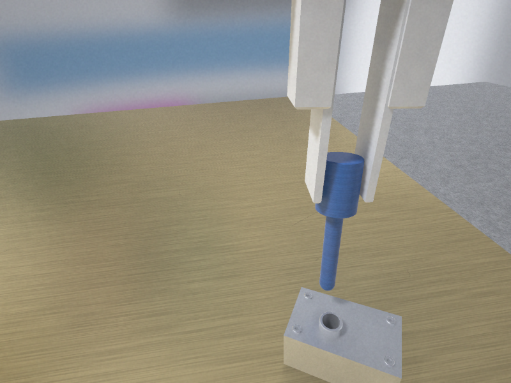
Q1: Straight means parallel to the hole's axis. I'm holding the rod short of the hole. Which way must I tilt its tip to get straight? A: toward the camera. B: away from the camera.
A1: B
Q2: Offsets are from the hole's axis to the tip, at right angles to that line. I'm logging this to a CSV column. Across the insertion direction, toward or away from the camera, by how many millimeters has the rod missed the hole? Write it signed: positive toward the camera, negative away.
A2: -14
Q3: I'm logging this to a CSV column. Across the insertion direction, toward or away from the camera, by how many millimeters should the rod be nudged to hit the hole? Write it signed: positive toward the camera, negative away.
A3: 14
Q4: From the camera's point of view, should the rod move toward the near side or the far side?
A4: Toward the near side.
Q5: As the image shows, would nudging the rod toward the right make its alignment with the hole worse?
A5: No
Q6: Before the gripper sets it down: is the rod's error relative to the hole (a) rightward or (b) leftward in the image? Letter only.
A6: b
